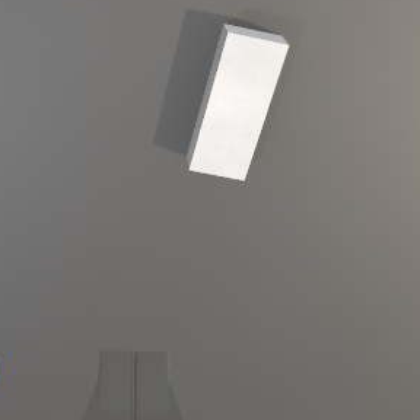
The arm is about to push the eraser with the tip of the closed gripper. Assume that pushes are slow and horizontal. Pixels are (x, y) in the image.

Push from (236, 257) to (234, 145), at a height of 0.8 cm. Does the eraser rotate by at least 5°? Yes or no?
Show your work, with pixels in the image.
In the image, it goes mostly up.
The center of mass is at (234, 104).
The push's line passes through the center of mass.
Pushing up, through the center of mass, slides it with almost no turn.
Answer: No
